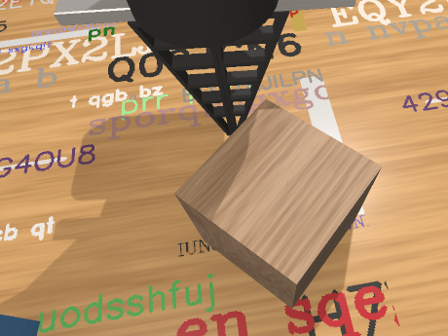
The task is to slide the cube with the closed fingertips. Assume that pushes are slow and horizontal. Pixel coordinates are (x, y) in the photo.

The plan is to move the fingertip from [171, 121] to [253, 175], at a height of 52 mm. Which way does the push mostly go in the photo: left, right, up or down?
right

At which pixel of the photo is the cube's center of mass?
[279, 209]

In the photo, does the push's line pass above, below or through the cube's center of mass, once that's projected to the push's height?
Through it

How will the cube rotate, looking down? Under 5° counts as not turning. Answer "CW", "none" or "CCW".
none
